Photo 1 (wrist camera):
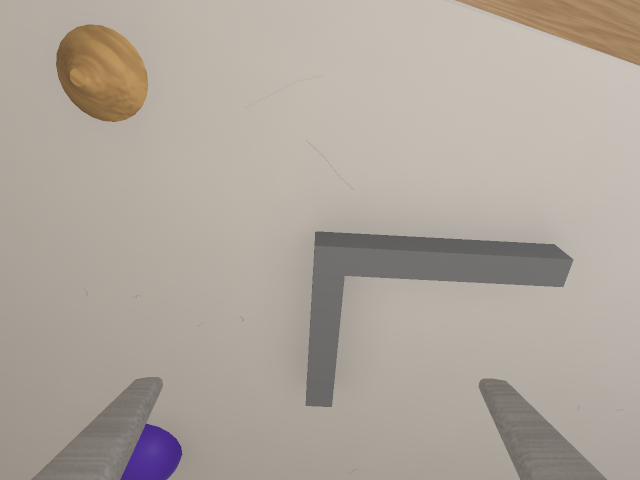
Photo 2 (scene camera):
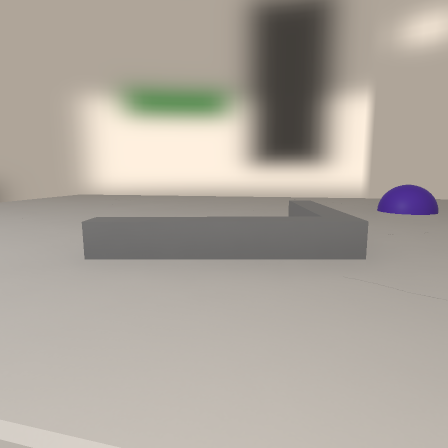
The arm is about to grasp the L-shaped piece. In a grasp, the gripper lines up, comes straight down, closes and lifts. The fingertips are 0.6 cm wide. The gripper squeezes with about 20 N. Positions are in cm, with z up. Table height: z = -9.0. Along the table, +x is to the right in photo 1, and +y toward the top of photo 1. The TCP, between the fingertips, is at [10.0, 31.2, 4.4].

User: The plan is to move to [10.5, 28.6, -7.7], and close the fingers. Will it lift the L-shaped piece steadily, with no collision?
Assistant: No.

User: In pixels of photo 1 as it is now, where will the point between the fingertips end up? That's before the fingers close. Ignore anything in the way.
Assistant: [328, 265]

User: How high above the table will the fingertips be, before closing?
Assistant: 1.3 cm
